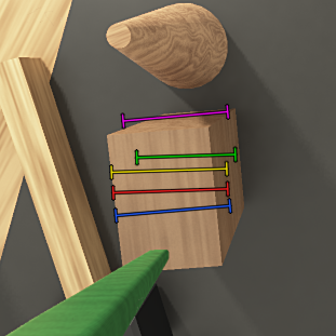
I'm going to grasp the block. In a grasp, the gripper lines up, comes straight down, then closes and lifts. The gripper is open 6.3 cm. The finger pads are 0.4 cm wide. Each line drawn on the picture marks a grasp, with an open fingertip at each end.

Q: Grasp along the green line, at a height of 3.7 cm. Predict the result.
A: It's held firmly, and lifts cleanly.
